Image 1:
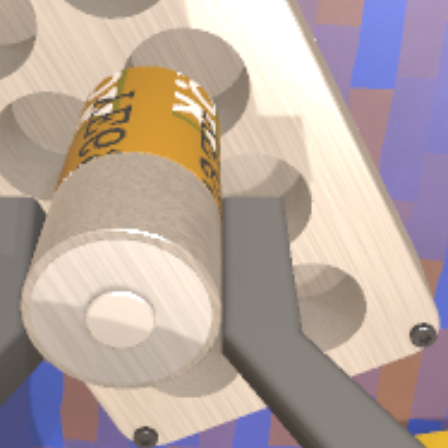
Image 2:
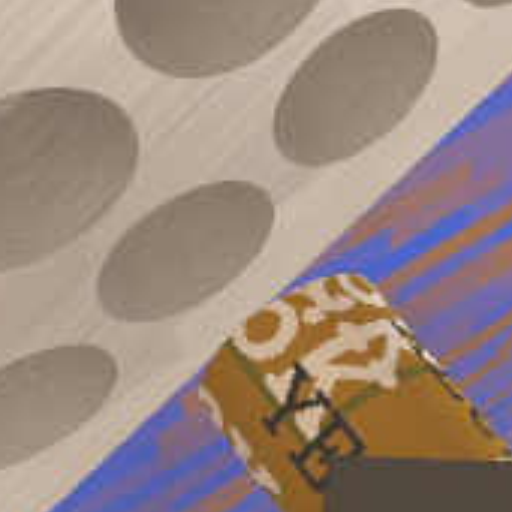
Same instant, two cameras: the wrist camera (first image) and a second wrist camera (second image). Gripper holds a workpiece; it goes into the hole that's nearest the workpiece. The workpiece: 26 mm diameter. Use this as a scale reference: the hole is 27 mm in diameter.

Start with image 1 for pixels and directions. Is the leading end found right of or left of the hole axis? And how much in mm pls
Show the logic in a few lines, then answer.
Leading end at [150, 130], hole at [185, 88]
Gap along the axis ≈ 21.8 mm
Pushed straight in, it lands at [157, 79]
Its miss has a component of 28.3 px left
Scale that way ≈ 4.81 px/mm
Offset = 28.3 / 4.81 = 5.9 mm
Final answer: left, 5.9 mm
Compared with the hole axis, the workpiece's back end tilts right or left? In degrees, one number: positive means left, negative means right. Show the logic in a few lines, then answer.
Leading end at [150, 130]
50 mm back along its center line: [121, 315]
If it were straight, that would be at [121, 315]
The difference has a component of 0.0 px left
At about 7.79 px/mm, that's 0.0 / 7.79 = 0.0 mm
Its back end leans asin(0.0 / 50) = 0° that way
Final answer: 0
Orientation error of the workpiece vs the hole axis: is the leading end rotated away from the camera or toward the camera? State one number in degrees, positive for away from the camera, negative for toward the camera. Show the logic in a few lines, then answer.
If it were straight, the workpiece would be seen about 29° from end-on
It's seen about 29° from end-on
Its back end leans 29 - 29 = 0°
Final answer: 0
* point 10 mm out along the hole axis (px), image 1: [183, 110]
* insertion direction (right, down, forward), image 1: [0.00, -0.41, 0.91]
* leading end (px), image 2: [288, 343]
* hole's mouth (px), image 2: [189, 254]
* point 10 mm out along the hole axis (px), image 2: [230, 306]
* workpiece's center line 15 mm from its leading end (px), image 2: [357, 431]
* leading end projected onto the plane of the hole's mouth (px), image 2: [194, 225]
